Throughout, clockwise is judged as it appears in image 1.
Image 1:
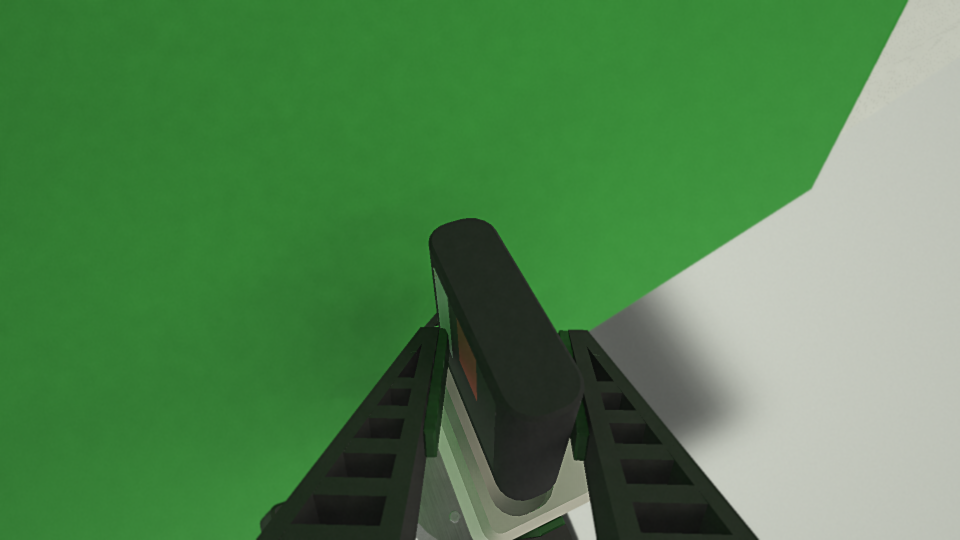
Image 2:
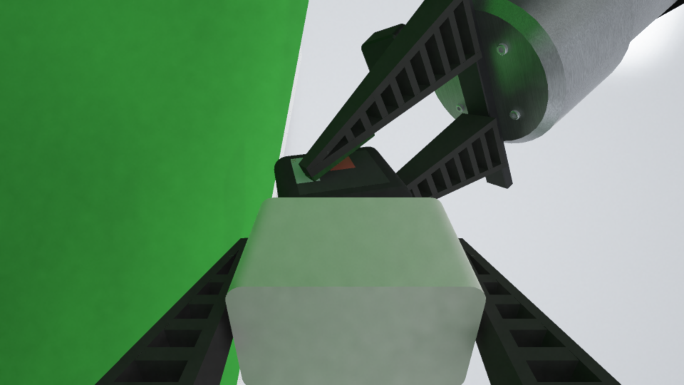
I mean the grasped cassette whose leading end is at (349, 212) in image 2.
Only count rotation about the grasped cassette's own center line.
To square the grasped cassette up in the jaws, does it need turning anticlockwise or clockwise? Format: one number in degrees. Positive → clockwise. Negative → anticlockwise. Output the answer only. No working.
23.2
